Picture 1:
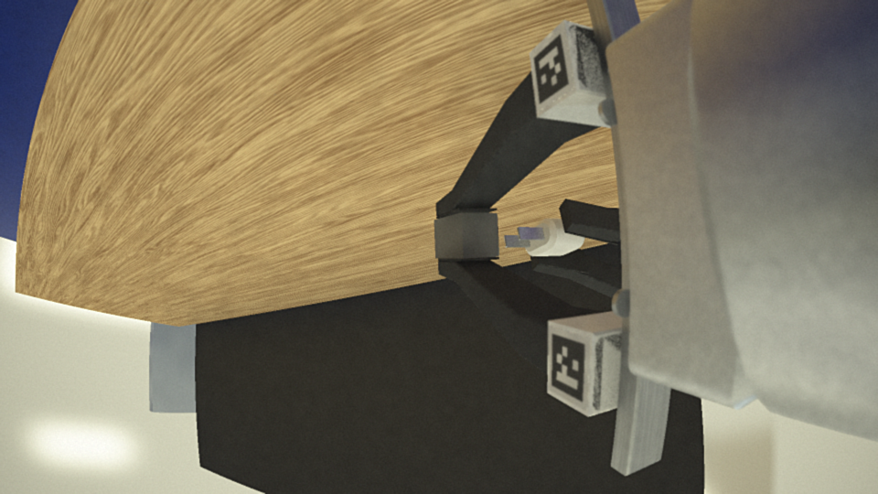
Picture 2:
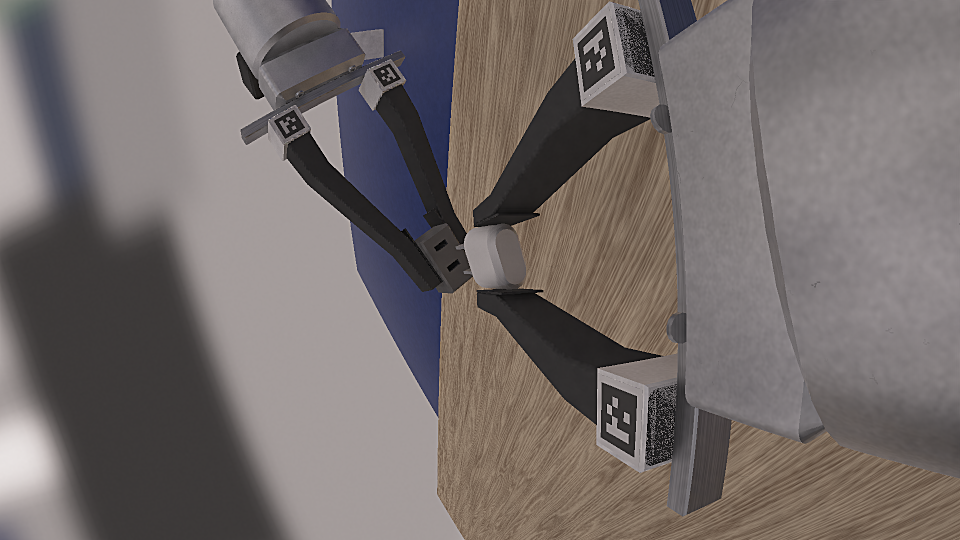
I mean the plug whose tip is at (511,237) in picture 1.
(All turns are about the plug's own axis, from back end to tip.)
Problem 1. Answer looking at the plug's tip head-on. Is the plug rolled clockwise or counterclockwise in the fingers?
clockwise
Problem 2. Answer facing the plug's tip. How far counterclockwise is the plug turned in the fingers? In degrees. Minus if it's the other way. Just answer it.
-18
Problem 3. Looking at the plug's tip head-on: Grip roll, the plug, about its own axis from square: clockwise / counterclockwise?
clockwise
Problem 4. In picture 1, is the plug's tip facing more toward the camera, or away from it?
toward
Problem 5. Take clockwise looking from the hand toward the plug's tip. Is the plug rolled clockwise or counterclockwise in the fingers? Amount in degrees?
counterclockwise, 18 degrees
